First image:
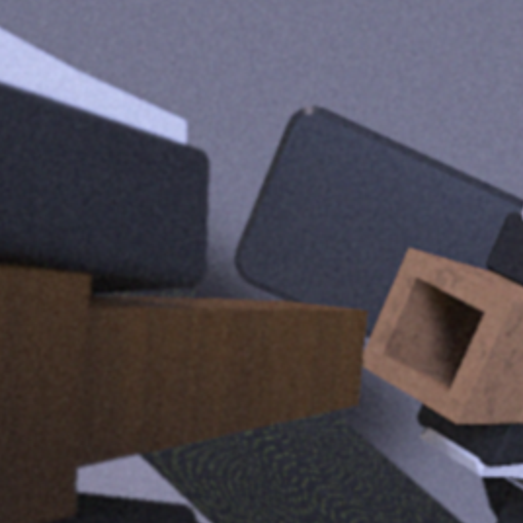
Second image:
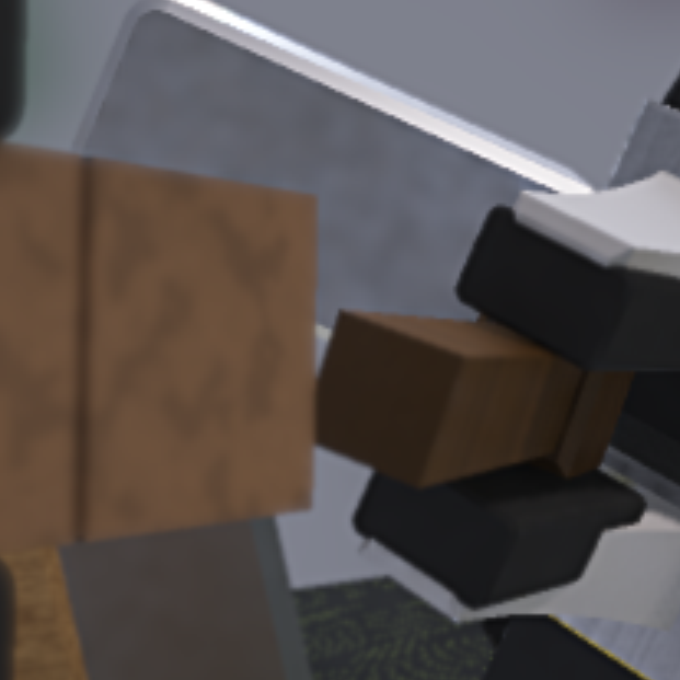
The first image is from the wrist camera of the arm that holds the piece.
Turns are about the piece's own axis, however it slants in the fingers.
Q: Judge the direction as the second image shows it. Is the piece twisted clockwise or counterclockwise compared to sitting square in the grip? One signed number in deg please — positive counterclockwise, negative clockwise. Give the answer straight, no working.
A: 7
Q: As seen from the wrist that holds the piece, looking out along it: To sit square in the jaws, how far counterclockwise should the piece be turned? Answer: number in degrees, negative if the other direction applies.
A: 7
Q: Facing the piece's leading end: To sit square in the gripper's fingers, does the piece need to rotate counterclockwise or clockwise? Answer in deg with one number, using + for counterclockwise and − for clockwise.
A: -7
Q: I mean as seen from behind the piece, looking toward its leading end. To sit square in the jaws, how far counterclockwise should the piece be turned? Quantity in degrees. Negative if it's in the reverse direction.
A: 7
